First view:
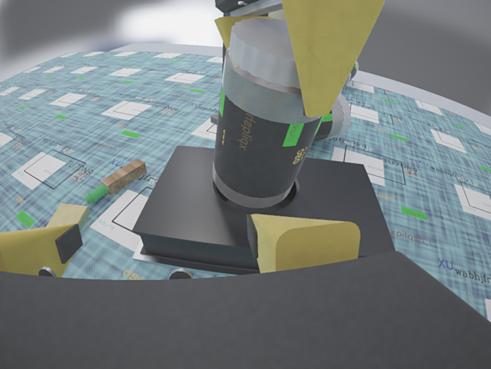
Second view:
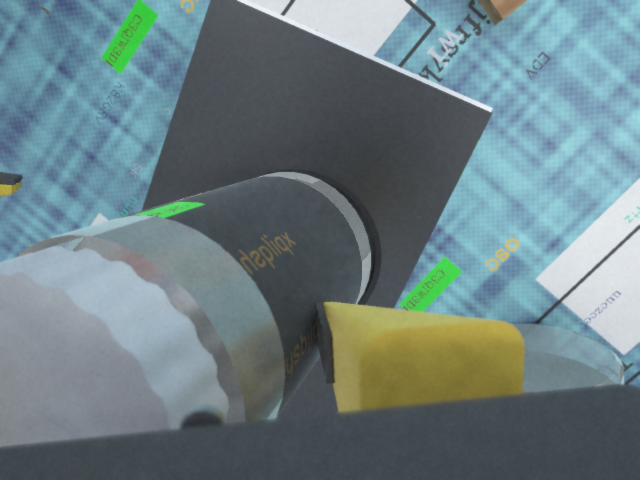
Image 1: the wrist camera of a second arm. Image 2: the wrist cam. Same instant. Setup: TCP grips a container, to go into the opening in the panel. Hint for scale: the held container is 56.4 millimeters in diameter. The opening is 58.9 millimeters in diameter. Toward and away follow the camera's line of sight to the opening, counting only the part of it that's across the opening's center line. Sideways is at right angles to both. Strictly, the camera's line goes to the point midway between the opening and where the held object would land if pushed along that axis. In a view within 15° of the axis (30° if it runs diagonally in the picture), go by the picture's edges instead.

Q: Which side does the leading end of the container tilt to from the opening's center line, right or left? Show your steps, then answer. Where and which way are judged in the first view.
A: Leading end at (252, 175)
50 mm back along its center line: (267, 120)
If it were straight, that would be at (257, 109)
The difference has a component of 10.5 px right
At about 1.71 px/mm, that's 10.5 / 1.71 = 6.1 mm
Its back end leans asin(6.1 / 50) = 7° that way, so its leading end points left
Answer: Left

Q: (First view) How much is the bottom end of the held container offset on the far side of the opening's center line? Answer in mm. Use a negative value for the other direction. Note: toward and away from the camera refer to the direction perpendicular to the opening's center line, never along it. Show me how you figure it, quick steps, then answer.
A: The first view: leading end at (252, 175), opening at (256, 183)
The second view: leading end at (293, 252), opening at (294, 256)
Let g be the gap along the axis, d the offset away from the first view's camera, and s the offset to the right in the first view
s ≈ -3.3 mm
In the first view it looks 4.9 mm out along the axis: 0.78 g + 0.63 d + 0.01 s = 4.9
In the second view it looks -1.0 mm across the axis (right is positive): 0.99 d + 0.12 s = -1.0
Solving: g = 6.8 mm, d = -0.6 mm
Answer: -0.6

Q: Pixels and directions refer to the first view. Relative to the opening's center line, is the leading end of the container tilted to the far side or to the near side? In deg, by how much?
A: Far side, 12 degrees
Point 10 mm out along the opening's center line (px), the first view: (257, 171)
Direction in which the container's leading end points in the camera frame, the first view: [-0.15, 0.62, 0.77]
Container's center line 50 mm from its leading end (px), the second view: (216, 307)
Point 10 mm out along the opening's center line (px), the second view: (290, 264)
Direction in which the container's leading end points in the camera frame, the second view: [0.33, -0.25, 0.91]
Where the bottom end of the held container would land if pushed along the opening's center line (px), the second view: (296, 247)
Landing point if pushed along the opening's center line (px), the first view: (251, 183)

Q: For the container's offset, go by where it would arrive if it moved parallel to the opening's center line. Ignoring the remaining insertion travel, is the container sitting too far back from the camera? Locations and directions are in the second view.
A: No.

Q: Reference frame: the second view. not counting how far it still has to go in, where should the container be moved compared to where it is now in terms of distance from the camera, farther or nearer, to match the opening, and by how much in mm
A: farther, 3.2 mm

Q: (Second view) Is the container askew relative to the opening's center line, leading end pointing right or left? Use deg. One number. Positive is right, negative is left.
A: 11

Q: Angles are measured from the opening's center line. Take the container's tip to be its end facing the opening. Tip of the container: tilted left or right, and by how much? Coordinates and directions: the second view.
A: Right by 11°
